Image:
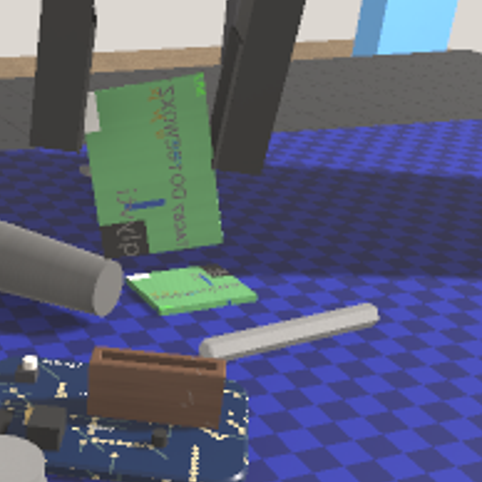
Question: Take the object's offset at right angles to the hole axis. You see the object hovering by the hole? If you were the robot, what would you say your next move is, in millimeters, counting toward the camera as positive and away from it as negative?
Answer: -2.0 mm
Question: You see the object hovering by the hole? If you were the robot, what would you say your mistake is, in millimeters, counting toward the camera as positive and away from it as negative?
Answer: +2.0 mm
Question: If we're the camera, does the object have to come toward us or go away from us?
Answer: away from us
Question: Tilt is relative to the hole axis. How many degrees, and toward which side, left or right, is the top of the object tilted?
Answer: 13 degrees, left
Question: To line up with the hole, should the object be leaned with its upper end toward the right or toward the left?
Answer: Its upper end should be leaned toward the right.
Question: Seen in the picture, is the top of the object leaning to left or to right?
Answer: left
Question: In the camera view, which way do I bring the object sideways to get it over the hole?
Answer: To the right
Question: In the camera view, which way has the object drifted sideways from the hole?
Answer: To the left
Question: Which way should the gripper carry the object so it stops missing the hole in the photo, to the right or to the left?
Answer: It should carry it to the right.
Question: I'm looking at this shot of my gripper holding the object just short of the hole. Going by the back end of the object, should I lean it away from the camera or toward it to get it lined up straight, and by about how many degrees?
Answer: Toward the camera, 16°
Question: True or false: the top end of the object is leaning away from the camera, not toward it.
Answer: True
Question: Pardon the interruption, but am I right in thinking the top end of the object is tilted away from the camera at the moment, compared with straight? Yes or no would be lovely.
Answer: Yes
